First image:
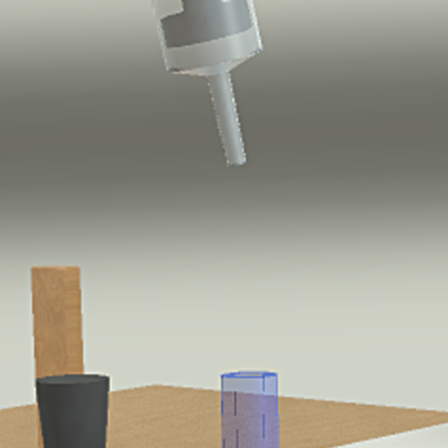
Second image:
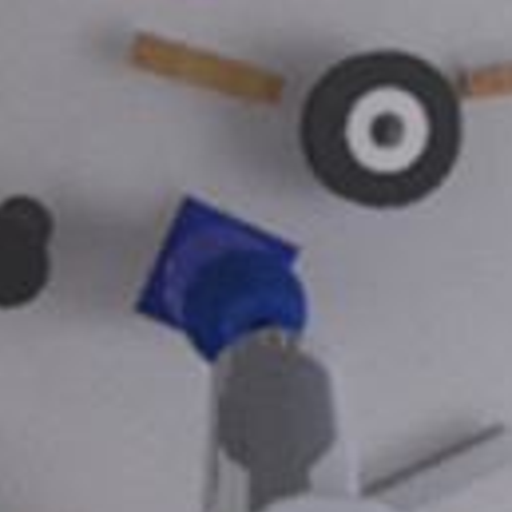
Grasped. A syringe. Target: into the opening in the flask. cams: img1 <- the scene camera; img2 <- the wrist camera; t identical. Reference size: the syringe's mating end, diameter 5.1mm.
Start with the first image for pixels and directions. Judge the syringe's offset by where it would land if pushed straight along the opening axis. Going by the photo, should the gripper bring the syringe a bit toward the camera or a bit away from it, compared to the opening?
A bit toward the camera, 7.9 mm.
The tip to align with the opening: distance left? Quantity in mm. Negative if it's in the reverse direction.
-1.6
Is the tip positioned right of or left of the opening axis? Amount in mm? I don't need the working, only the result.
1.6 mm left
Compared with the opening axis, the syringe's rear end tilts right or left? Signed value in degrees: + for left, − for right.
10.9
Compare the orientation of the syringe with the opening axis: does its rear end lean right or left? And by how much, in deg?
10.9° left
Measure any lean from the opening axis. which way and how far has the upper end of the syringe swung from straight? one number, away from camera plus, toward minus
-9.1°
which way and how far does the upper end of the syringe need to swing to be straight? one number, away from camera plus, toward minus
+9.1°
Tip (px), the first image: (237, 163)
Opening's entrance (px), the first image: (249, 374)
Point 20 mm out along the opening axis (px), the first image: (247, 285)
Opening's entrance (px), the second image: (263, 333)
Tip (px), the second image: (273, 337)
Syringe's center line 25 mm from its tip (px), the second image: (275, 395)
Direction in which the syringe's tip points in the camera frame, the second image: [-0.01, -0.44, 0.90]
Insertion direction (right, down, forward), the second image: [-0.13, -0.24, 0.96]
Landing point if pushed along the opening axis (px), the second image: (242, 301)
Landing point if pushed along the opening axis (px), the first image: (241, 370)
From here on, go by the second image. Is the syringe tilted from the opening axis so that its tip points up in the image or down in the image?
Up
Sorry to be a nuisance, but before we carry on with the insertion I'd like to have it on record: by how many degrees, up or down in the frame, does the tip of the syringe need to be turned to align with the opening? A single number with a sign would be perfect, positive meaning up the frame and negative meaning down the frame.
-12.4°
